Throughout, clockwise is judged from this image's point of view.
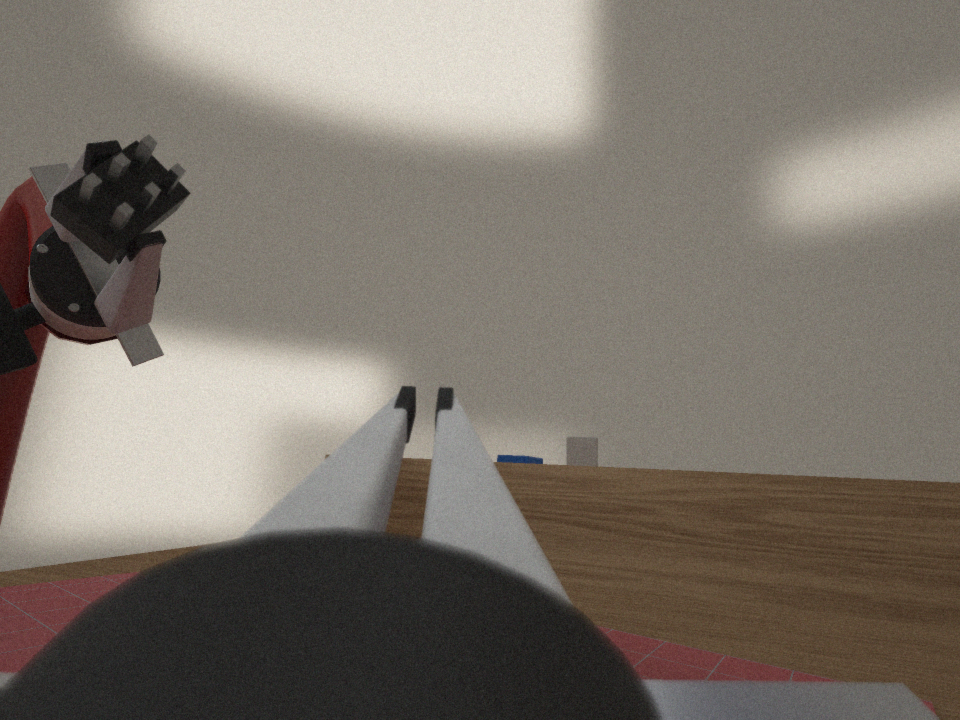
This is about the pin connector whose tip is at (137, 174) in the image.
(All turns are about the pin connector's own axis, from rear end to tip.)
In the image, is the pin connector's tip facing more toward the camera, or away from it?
toward

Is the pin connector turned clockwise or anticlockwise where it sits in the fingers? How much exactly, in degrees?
anticlockwise, 25°
